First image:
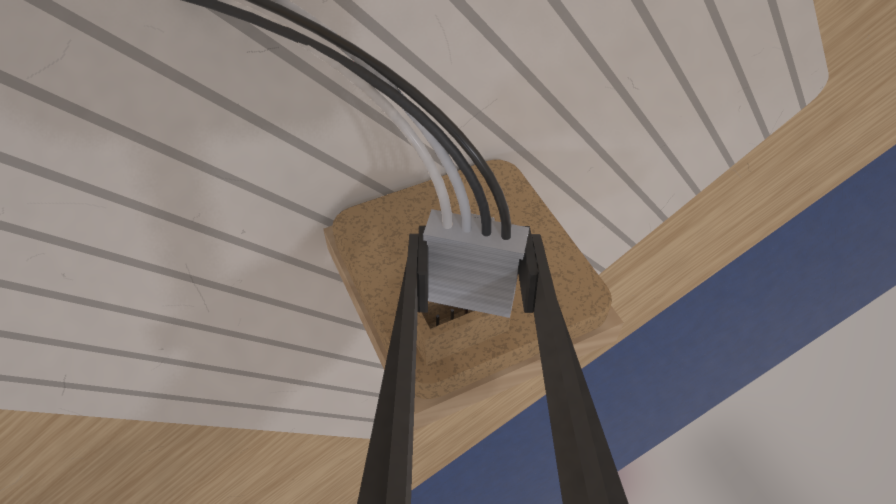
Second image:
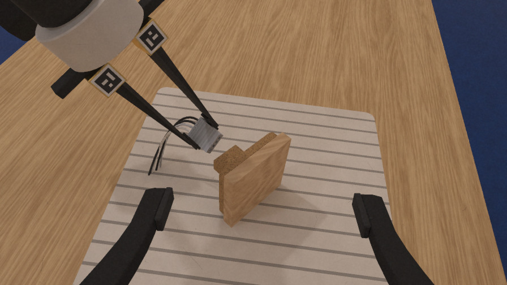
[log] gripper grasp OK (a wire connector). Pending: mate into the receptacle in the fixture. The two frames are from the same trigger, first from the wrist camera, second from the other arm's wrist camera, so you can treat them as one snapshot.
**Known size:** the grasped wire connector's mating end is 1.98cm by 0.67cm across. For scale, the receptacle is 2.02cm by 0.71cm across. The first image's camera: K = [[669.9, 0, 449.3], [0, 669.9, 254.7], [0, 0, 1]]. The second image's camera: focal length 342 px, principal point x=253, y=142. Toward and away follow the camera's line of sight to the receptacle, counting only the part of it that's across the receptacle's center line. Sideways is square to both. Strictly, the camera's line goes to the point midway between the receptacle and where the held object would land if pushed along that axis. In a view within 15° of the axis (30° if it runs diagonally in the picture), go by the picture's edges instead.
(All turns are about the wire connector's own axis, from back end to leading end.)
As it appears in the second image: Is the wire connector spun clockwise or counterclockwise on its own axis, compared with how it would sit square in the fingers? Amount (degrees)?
counterclockwise, 13.7°
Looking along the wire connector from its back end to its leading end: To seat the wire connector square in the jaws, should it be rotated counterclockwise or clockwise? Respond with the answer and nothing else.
counterclockwise
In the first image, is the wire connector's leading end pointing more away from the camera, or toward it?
away
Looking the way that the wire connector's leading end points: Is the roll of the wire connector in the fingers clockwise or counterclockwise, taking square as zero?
clockwise
